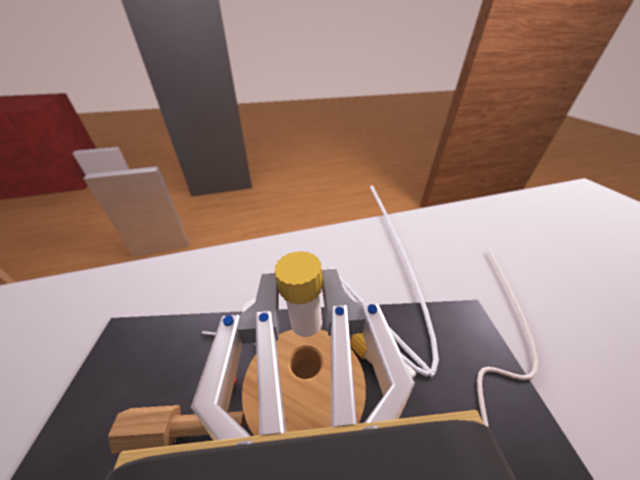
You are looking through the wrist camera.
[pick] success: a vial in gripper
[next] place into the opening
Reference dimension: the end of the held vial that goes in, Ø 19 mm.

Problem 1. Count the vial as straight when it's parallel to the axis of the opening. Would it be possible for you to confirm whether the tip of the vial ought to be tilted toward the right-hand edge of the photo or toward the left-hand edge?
It ought to be tilted toward the left-hand edge.

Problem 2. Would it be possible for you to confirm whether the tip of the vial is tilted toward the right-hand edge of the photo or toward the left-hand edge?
It is tilted toward the right-hand edge.

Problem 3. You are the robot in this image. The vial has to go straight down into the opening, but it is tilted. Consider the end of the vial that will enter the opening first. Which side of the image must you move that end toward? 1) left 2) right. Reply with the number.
1

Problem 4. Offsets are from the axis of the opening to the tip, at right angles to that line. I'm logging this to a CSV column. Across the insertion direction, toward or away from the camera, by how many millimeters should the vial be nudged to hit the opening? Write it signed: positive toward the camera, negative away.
5

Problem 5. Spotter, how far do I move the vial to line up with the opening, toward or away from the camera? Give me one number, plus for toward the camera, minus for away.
+5 mm

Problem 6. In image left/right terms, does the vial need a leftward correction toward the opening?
Yes

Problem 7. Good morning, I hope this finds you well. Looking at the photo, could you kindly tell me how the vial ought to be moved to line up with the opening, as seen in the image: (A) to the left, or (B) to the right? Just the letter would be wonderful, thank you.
A

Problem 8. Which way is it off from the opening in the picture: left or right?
Right
